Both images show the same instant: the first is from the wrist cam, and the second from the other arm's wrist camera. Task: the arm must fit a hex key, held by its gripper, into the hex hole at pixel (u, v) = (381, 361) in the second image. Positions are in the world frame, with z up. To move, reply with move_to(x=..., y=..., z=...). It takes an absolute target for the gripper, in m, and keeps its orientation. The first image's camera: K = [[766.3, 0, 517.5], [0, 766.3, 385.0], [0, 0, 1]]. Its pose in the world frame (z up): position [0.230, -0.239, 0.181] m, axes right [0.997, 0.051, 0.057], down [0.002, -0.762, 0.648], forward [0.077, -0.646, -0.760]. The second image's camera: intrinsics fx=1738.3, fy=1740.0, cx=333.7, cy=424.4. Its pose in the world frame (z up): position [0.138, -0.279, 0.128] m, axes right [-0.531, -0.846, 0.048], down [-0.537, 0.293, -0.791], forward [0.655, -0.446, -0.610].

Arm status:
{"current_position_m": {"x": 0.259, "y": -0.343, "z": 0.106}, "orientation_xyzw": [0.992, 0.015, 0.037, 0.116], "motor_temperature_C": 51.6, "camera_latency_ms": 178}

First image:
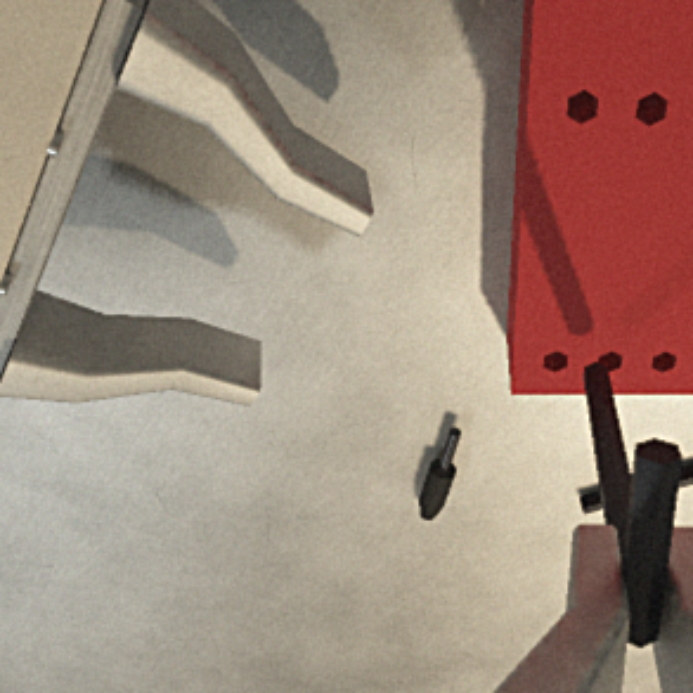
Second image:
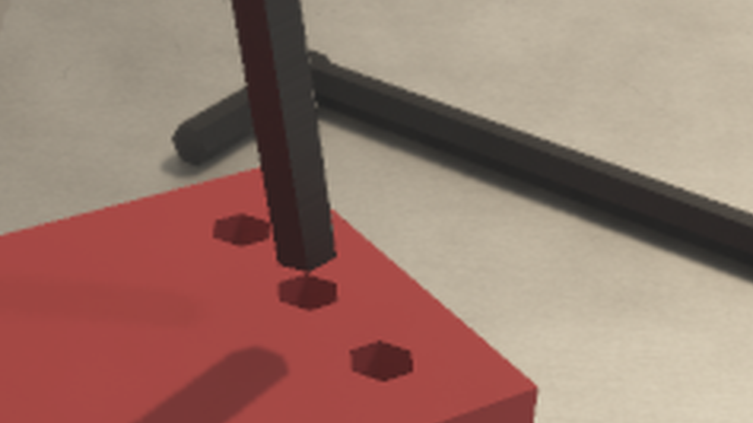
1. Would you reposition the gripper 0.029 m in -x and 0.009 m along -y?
move_to(x=0.230, y=-0.352, z=0.106)
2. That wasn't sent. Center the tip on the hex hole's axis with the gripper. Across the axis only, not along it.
move_to(x=0.250, y=-0.347, z=0.106)
